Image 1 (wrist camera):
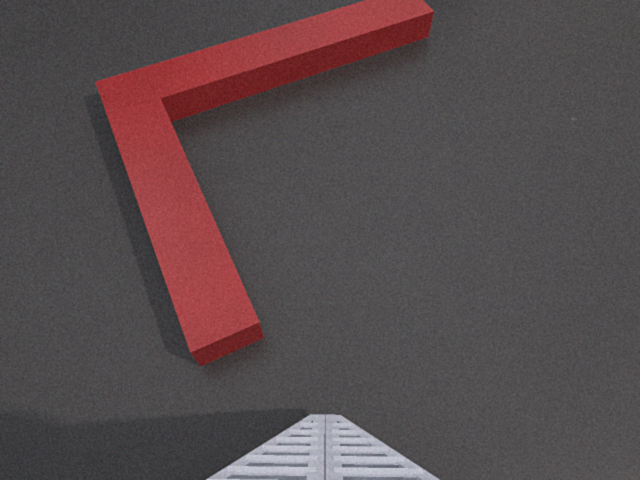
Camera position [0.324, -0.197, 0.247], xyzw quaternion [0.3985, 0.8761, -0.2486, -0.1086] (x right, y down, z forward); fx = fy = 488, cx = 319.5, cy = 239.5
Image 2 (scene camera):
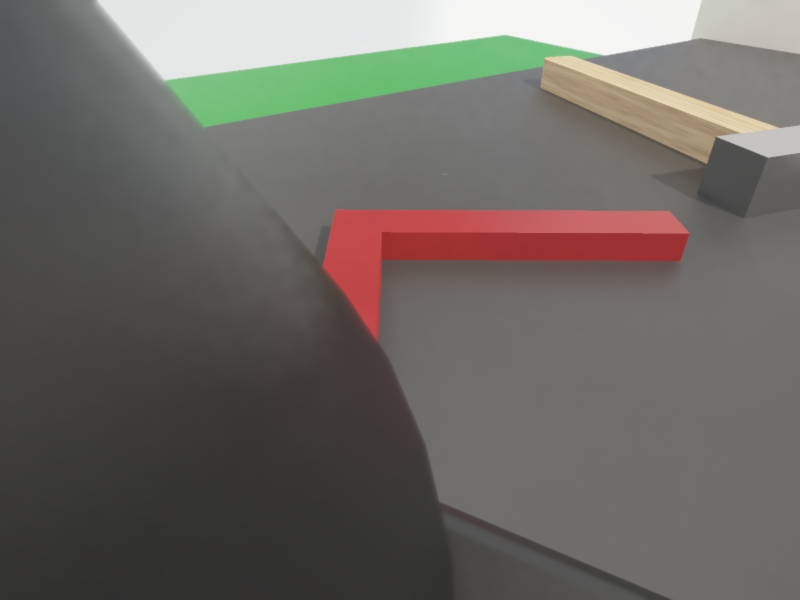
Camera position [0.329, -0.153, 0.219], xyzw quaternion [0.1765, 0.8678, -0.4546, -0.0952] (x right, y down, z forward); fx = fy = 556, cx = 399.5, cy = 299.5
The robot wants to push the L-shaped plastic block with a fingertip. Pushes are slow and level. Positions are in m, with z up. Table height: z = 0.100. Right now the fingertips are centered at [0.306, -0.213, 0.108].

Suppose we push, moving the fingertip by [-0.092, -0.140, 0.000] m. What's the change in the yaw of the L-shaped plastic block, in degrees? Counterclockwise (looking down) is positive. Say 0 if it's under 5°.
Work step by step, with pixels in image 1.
The push goes from [325, 434] to [222, 46].
In image 1, it goes mostly up.
The center of mass is at [240, 114].
The push's line passes through the center of mass.
Pushing up, through the center of mass, slides it with almost no turn.
Answer: 0

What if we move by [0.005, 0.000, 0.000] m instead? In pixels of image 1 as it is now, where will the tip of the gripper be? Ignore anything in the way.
[311, 450]
